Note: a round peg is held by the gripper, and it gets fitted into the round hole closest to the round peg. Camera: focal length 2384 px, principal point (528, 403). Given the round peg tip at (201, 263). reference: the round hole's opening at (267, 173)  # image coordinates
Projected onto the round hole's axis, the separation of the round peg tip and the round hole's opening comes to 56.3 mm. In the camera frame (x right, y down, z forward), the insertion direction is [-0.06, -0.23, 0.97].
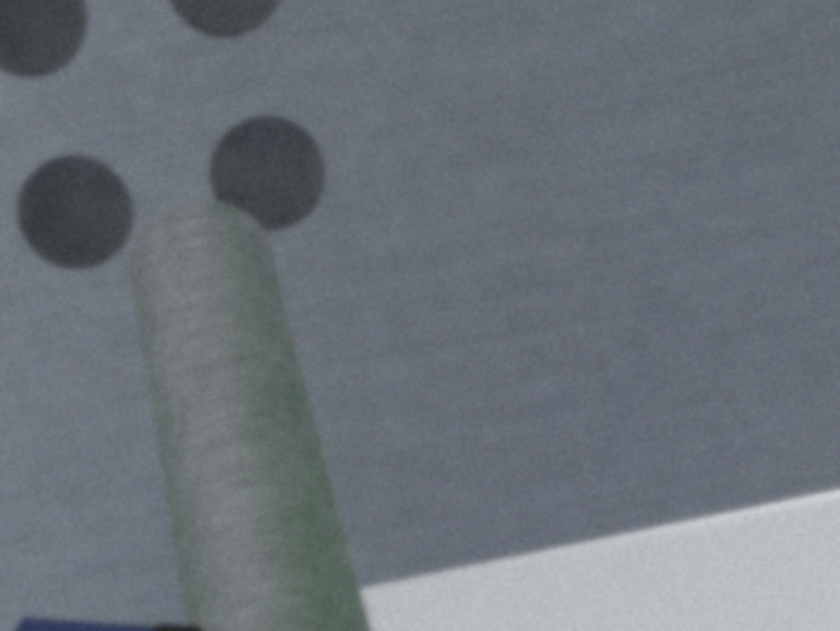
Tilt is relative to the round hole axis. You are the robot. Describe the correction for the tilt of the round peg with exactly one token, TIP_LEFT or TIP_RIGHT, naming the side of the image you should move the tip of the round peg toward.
TIP_RIGHT
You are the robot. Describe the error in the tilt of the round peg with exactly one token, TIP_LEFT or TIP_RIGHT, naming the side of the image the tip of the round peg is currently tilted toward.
TIP_LEFT
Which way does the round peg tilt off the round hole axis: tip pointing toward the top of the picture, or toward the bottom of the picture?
up
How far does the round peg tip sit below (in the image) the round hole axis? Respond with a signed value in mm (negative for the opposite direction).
-2.5
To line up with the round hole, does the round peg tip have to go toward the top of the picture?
no
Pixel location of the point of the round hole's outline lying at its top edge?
(266, 115)
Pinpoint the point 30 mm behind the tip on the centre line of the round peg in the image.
(270, 592)
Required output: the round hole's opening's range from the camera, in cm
19.1 cm
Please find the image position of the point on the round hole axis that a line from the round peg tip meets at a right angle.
(217, 306)
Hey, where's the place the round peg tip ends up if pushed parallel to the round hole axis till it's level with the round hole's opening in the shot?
(256, 142)
